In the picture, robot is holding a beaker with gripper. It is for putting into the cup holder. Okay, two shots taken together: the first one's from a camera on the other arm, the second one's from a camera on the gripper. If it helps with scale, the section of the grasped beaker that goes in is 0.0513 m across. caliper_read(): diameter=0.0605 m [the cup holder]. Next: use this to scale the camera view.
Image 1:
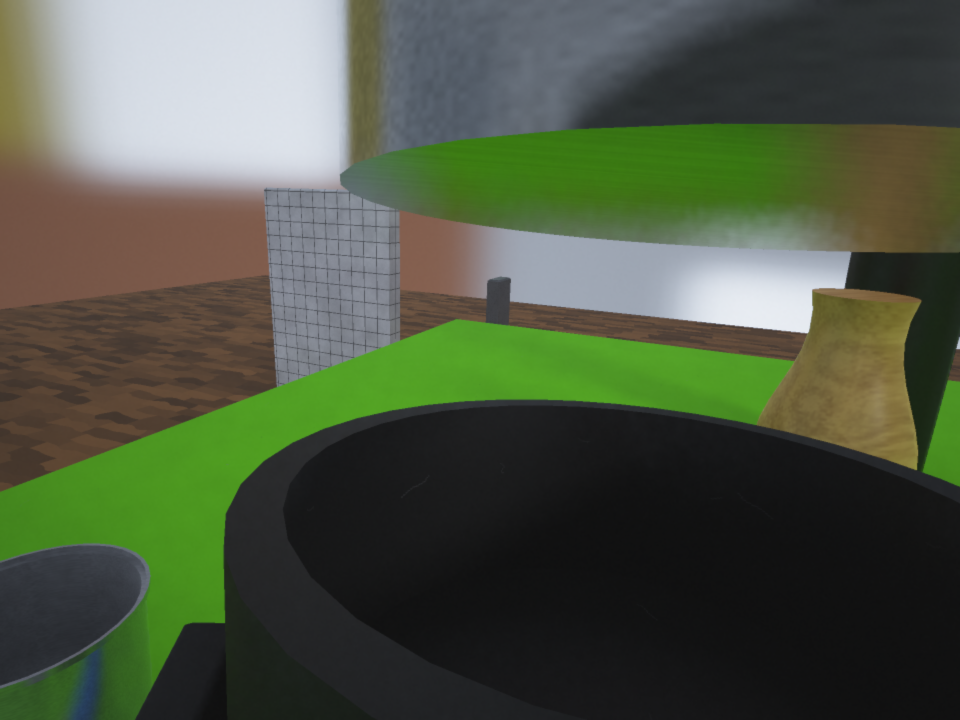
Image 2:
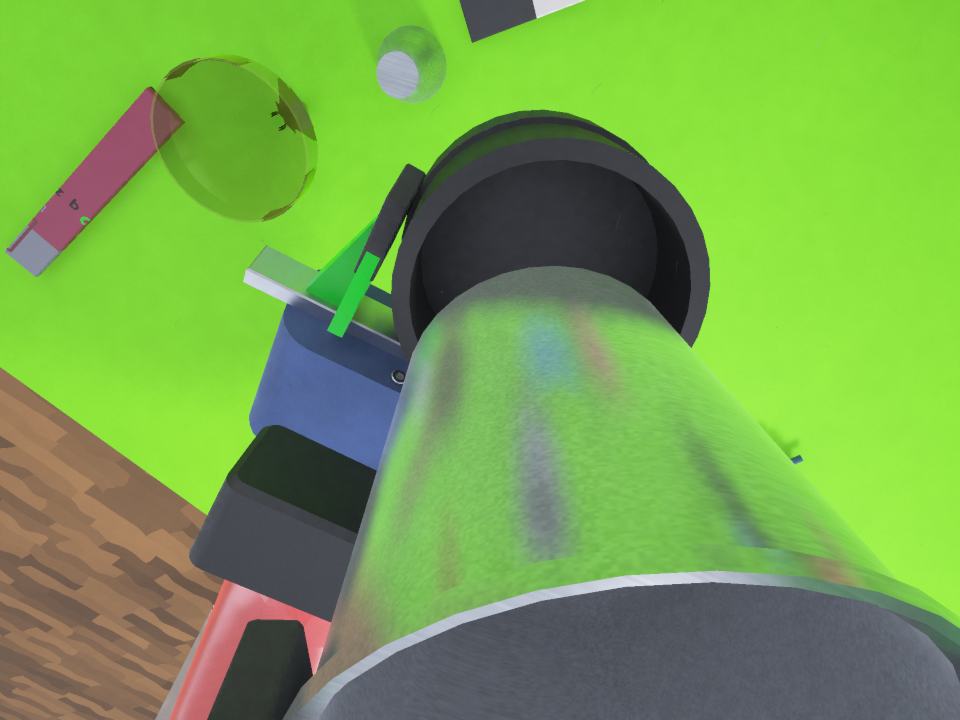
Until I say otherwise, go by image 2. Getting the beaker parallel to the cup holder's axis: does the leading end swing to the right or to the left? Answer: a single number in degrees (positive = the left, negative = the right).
-1

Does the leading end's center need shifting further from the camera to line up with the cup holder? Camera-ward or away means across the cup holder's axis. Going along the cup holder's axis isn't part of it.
No

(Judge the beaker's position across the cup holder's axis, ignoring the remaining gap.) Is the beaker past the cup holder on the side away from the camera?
Yes

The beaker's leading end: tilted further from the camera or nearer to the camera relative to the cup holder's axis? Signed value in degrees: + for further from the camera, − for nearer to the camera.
-2

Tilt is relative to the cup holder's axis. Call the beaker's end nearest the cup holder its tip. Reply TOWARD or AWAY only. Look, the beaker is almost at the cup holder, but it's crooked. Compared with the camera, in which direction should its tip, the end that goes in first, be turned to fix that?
AWAY
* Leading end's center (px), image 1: [705, 221]
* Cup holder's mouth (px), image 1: [624, 481]
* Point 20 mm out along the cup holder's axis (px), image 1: [643, 265]
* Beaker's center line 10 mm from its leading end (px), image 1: [726, 73]
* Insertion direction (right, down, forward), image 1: [-0.05, 0.99, 0.15]
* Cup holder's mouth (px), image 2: [549, 306]
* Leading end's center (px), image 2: [543, 396]
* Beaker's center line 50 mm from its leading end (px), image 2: [596, 651]
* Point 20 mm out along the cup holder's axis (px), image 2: [560, 349]
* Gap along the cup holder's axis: 23.0 mm
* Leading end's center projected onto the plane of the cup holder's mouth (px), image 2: [533, 341]
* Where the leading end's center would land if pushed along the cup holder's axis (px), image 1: [673, 522]
